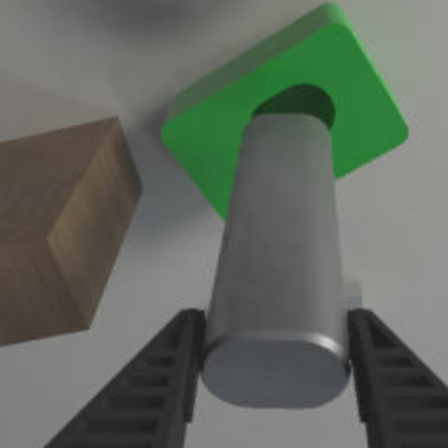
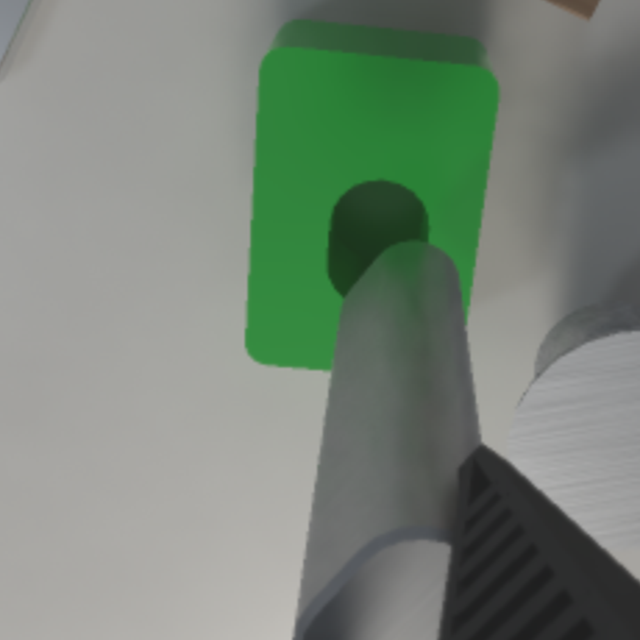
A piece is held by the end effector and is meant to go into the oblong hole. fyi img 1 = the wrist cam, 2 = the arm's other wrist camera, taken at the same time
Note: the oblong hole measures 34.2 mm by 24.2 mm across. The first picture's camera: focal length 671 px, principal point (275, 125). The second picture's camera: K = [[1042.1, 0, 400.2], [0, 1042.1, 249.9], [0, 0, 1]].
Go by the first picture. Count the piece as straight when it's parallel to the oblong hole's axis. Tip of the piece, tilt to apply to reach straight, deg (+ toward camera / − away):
-2°
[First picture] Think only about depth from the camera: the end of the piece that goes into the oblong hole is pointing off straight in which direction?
Toward the camera
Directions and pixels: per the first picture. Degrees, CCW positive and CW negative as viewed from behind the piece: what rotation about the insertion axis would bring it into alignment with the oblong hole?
32°
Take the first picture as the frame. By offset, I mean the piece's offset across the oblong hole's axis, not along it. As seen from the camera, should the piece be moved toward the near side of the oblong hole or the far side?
far
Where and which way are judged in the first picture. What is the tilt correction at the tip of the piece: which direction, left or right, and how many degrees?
Left, 2°
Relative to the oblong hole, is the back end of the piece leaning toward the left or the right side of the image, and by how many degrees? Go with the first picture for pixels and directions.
Toward the left side, 2 degrees
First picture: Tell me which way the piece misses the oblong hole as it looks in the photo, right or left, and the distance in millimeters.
Left, 2 millimeters
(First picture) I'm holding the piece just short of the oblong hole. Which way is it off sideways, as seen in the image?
Left.
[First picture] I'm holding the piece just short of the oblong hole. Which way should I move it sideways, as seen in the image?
Right.
